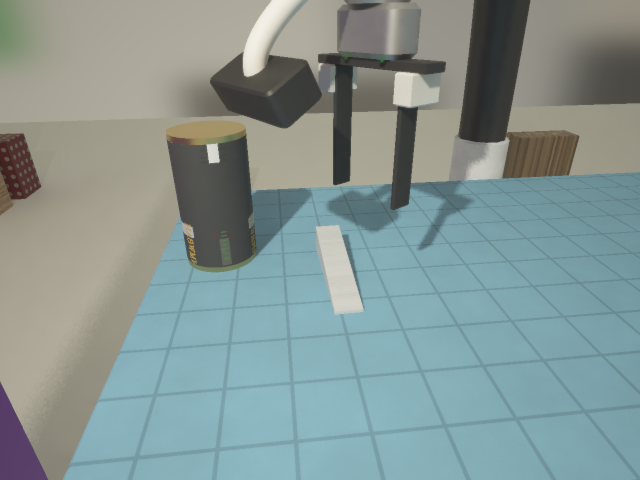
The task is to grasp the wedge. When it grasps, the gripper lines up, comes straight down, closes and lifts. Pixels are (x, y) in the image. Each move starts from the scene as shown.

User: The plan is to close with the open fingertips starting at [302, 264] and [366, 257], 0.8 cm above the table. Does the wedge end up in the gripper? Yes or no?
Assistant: Yes

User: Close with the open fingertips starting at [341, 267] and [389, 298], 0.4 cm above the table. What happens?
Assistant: A finger hits the wedge on the way in.

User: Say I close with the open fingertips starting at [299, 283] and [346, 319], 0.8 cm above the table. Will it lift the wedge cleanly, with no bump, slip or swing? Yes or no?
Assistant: No

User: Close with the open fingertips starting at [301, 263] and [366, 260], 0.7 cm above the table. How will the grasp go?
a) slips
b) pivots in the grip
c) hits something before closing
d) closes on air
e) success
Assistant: e

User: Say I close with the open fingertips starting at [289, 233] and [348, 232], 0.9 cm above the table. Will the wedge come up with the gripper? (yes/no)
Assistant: no

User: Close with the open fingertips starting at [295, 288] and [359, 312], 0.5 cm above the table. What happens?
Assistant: It slips out as the fingers close.
